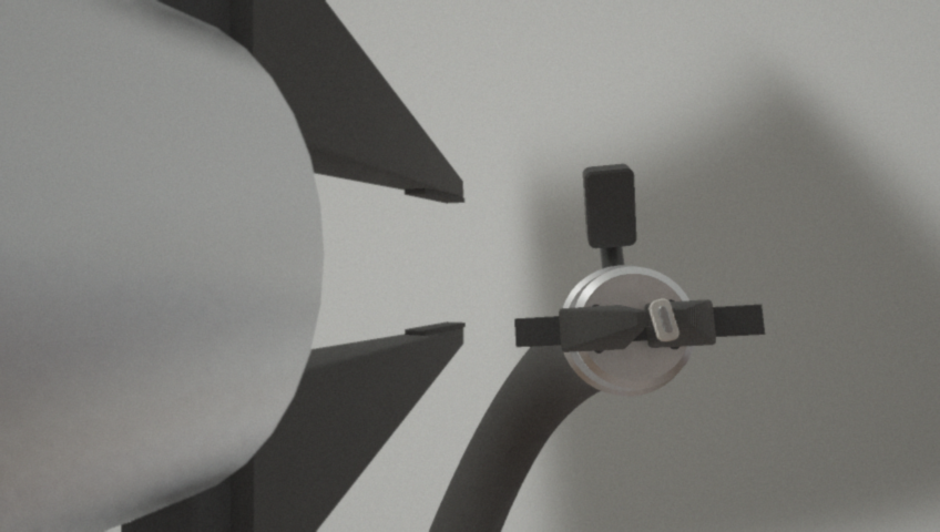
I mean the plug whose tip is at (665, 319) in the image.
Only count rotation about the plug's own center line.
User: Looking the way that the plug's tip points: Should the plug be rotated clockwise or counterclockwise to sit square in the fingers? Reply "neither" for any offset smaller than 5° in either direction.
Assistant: Counterclockwise
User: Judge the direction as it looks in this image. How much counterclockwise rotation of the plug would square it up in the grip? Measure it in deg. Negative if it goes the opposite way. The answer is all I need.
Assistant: -11
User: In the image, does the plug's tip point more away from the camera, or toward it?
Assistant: Toward
